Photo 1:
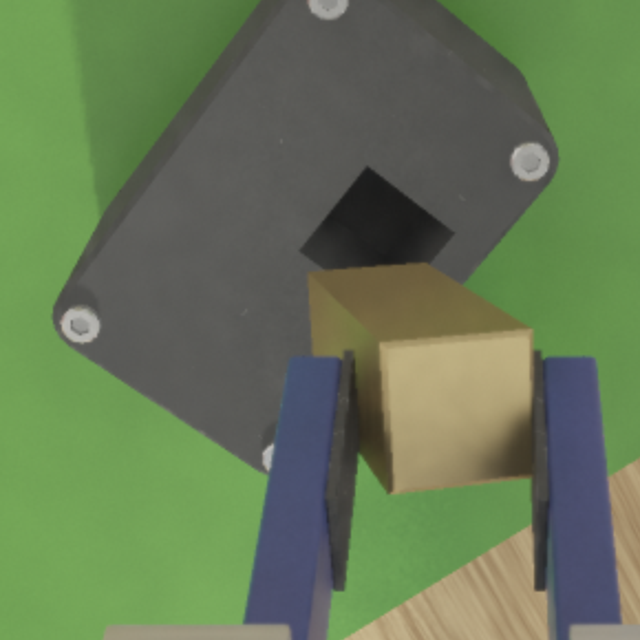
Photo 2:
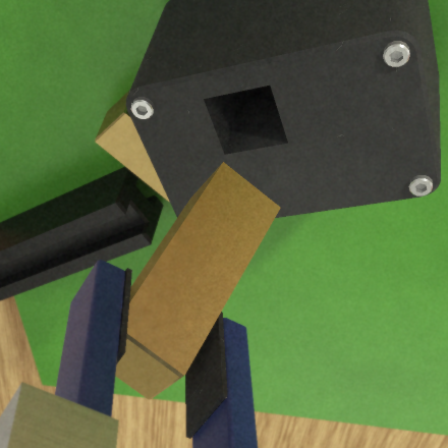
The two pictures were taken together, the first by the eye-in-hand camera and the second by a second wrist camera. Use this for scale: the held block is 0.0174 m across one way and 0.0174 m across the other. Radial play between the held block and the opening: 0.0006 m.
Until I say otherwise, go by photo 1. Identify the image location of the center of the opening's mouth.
(377, 242)

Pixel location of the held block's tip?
(369, 325)

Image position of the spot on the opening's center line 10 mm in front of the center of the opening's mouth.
(377, 261)

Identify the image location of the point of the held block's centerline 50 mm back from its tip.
(453, 405)

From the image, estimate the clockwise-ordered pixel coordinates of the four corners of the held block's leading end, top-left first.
(311, 275), (421, 266), (426, 374), (318, 384)

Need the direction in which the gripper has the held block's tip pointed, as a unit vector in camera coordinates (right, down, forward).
[-0.27, -0.24, 0.93]

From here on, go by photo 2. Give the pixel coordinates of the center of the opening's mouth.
(246, 121)

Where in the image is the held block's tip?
(235, 201)

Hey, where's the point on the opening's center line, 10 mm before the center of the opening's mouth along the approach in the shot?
(241, 143)

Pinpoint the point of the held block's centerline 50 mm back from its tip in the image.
(140, 352)

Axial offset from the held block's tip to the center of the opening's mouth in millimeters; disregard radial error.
34 mm

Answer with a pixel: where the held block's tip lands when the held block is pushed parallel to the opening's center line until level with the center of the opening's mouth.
(254, 120)

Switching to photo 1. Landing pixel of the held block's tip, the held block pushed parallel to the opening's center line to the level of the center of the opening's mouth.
(368, 251)

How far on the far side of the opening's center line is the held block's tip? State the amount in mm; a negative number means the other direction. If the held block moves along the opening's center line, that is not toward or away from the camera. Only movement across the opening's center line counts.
2

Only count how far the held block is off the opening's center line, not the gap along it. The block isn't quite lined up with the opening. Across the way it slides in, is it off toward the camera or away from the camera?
away

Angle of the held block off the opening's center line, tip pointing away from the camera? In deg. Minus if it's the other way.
11

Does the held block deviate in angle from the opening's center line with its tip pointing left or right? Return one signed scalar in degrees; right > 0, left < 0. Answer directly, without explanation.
-11

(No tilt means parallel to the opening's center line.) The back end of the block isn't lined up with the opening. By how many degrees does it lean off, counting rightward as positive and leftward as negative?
+11°
